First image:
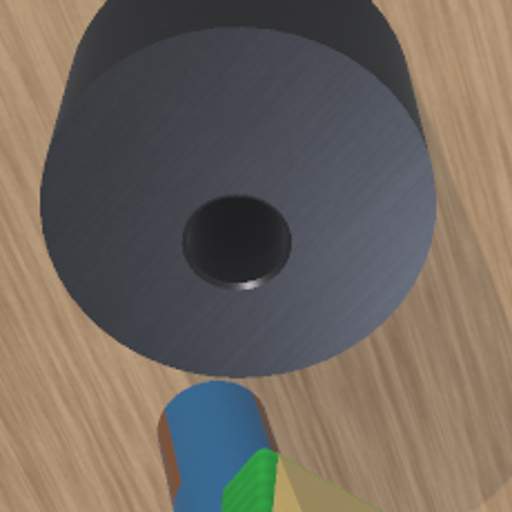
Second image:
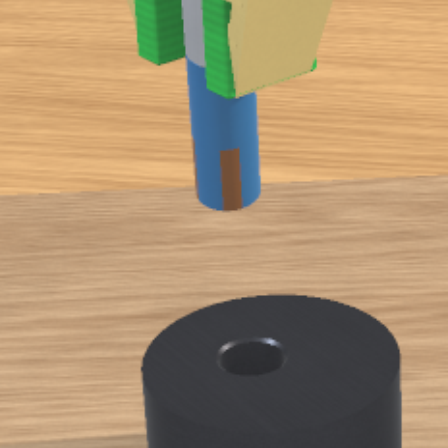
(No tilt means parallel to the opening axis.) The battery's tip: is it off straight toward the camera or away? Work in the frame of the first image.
Away, by 4°.
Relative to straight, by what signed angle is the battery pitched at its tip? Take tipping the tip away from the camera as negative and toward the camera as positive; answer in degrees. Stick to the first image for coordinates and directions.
-4°
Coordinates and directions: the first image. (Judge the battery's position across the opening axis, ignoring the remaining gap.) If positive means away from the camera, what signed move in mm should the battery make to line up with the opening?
-3.4 mm
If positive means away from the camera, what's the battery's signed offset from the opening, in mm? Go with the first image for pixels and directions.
+3.4 mm
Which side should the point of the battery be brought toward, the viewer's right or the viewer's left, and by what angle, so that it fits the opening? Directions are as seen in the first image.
The viewer's right, 10°
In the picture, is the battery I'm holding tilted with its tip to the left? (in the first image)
Yes
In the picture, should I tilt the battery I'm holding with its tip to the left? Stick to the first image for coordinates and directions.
No
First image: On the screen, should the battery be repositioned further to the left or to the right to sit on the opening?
It should be repositioned further to the right.
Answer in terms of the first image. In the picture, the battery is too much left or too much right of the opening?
Too much left
